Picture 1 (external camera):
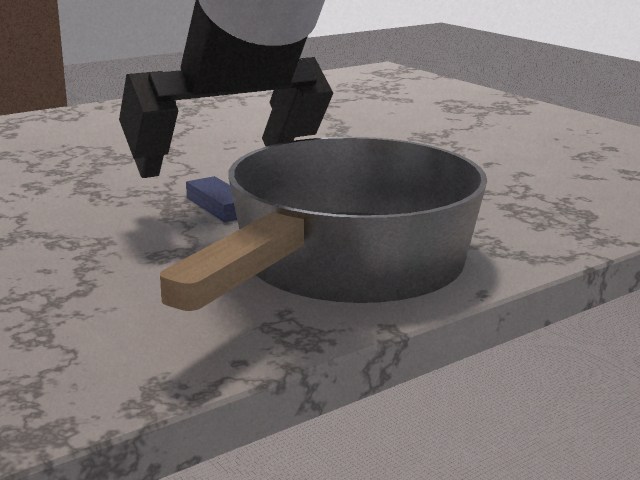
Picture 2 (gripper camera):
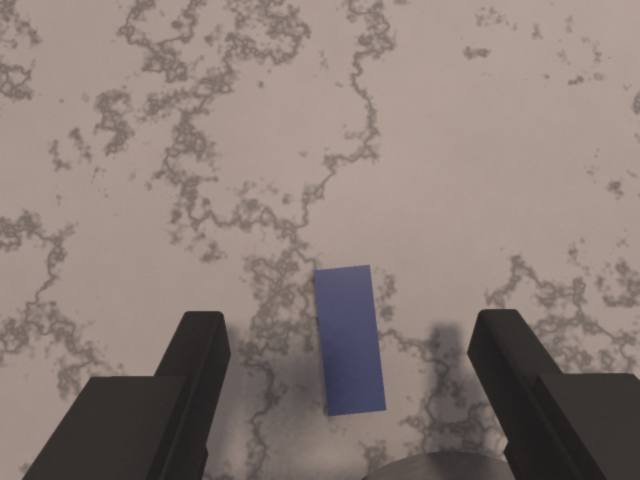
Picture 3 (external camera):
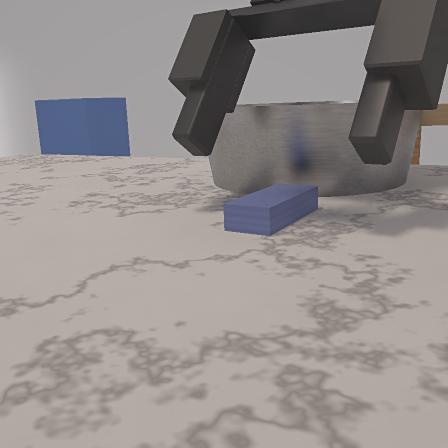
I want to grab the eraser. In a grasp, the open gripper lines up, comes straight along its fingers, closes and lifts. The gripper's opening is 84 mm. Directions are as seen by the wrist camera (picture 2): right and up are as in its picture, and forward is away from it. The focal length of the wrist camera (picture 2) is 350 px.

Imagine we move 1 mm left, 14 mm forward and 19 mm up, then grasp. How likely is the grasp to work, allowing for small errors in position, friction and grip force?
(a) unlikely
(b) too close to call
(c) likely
a

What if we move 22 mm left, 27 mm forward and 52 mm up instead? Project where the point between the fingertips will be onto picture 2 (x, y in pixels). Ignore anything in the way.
(292, 192)

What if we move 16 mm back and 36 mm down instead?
(353, 461)

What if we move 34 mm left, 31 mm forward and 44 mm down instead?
(265, 413)

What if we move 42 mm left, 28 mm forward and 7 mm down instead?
(244, 329)
